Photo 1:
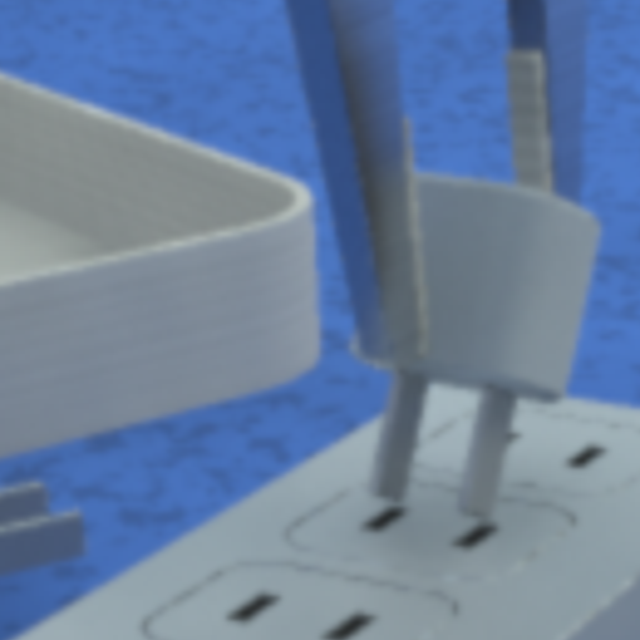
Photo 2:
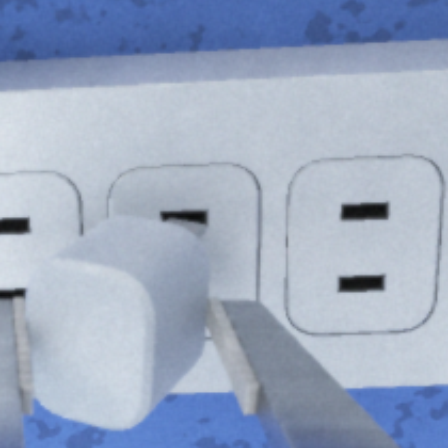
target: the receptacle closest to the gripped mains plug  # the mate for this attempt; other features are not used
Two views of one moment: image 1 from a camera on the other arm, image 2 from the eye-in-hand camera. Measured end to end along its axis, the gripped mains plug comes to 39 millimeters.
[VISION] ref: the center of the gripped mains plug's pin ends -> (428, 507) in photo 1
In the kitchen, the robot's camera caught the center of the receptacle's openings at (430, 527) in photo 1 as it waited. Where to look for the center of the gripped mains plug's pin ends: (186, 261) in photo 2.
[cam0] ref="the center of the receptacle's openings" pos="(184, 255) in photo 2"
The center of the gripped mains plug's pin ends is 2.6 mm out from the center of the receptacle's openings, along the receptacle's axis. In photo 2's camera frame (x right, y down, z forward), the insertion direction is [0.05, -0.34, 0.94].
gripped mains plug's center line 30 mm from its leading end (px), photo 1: (481, 265)
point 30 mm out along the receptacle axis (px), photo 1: (421, 290)
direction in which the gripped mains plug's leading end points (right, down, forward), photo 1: [-0.21, 0.98, -0.01]
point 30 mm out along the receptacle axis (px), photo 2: (207, 326)
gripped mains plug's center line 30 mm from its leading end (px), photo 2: (110, 325)
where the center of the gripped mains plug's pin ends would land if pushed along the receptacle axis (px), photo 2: (184, 255)
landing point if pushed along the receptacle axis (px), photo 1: (429, 527)
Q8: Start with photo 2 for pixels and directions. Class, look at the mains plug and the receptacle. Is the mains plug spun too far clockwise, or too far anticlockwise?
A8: clockwise
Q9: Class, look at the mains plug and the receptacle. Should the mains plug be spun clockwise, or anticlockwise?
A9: anticlockwise
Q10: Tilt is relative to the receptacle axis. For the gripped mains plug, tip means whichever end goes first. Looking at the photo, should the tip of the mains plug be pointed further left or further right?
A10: It should be pointed further left.
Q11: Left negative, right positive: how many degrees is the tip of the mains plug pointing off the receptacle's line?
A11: 26°
